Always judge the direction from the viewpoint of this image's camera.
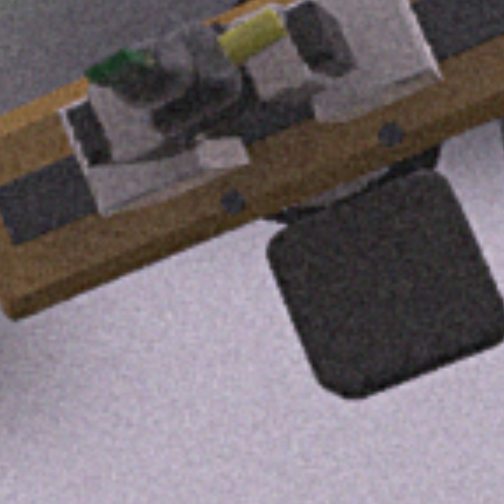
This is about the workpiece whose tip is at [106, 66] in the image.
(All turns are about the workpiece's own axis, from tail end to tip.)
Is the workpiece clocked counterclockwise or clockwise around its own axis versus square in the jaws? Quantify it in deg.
6.7° counterclockwise
